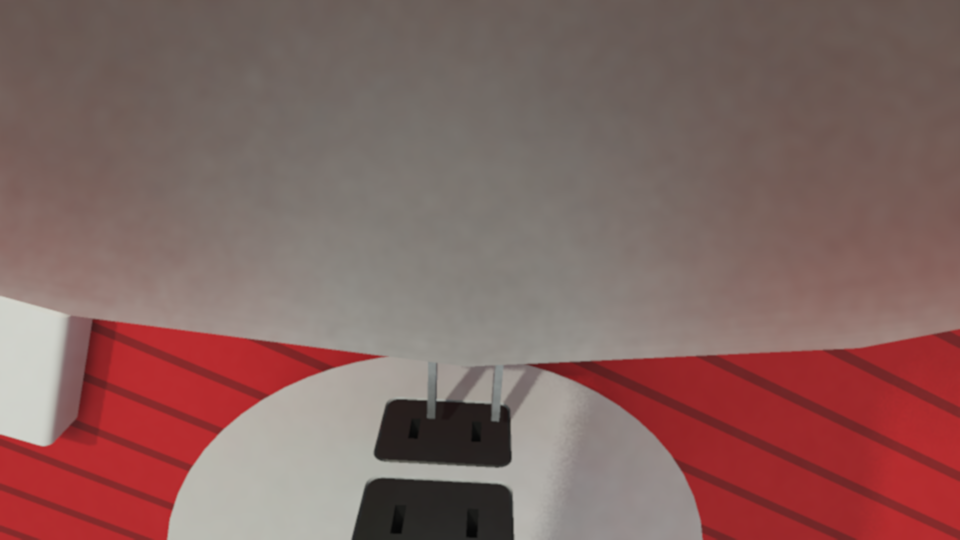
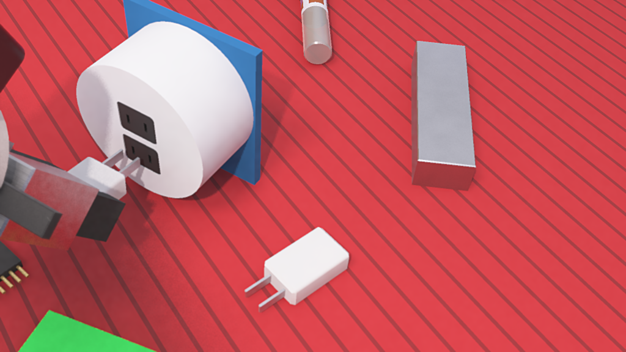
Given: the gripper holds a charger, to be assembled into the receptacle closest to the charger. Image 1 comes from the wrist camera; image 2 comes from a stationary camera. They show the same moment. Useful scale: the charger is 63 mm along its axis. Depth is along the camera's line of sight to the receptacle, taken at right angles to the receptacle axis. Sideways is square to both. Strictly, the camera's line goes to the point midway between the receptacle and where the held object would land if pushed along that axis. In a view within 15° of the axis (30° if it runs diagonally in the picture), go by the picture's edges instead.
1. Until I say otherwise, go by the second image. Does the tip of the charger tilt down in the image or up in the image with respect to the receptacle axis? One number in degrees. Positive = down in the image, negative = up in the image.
3.3
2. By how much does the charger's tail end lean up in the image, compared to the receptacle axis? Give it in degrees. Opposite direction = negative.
3.3
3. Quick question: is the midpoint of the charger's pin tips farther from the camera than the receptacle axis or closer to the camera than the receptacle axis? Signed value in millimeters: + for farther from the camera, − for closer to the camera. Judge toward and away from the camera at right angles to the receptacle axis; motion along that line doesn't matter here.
1.8
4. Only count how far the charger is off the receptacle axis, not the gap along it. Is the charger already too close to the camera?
No
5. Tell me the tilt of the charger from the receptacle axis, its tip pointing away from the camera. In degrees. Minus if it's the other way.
4.1
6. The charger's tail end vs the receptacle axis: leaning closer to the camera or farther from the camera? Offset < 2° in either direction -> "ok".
Closer
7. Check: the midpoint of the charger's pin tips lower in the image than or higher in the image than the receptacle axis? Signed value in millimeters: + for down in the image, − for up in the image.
-3.0
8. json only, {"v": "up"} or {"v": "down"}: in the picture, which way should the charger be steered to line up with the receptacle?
{"v": "down"}
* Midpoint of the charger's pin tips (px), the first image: (463, 410)
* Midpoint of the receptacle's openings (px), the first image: (445, 429)
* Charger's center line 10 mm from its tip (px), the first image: (465, 370)
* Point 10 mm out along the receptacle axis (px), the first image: (446, 388)
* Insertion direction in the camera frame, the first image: [-0.05, 0.91, 0.40]
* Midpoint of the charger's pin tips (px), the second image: (131, 157)
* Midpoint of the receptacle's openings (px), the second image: (141, 154)
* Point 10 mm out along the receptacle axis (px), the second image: (130, 164)
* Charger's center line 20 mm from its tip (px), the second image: (107, 175)
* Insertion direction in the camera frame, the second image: [0.52, -0.60, 0.61]
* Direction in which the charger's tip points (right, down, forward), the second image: [0.51, -0.54, 0.67]
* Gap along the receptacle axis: 5.2 mm
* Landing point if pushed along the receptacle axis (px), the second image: (136, 151)
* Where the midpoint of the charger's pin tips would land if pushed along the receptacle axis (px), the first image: (462, 431)
